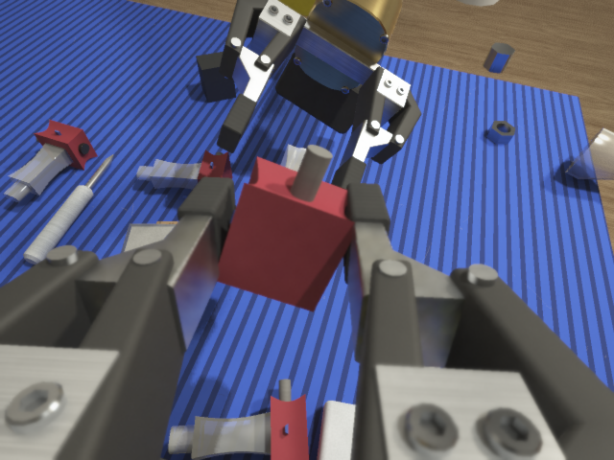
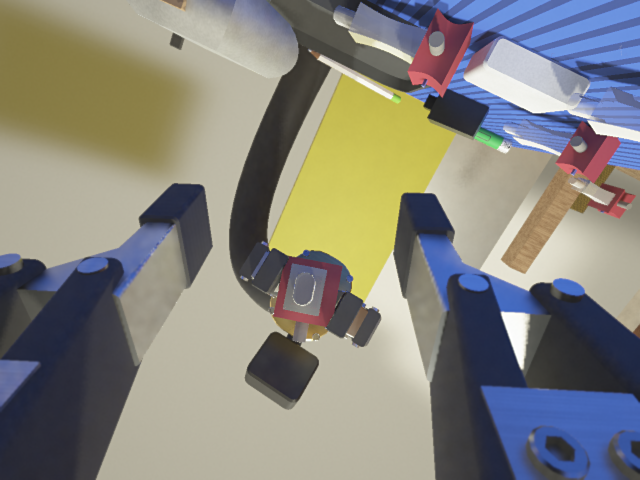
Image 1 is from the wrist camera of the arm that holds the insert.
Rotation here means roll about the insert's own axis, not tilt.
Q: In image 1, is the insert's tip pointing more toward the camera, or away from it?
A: Away

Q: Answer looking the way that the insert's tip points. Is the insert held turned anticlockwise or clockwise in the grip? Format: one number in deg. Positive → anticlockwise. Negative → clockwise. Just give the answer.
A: -20

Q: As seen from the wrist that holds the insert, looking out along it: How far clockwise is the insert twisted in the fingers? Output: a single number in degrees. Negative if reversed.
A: +20
